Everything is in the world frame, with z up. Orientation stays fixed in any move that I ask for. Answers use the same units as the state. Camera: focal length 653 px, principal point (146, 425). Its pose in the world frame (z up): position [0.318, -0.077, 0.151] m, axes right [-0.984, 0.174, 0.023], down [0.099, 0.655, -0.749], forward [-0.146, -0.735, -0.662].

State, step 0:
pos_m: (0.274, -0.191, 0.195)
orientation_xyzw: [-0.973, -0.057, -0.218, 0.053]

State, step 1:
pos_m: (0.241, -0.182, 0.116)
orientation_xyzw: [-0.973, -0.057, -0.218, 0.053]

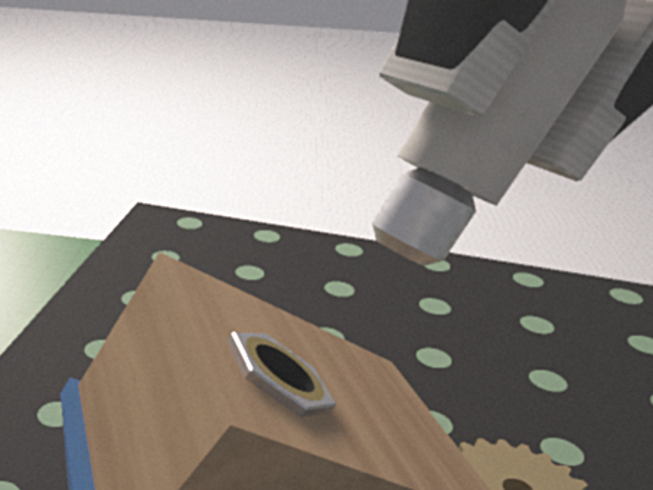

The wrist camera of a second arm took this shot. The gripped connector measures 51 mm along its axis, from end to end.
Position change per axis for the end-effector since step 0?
(-0.033, 0.009, -0.079)
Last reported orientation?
[-0.973, -0.057, -0.218, 0.053]
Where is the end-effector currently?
(0.241, -0.182, 0.116)
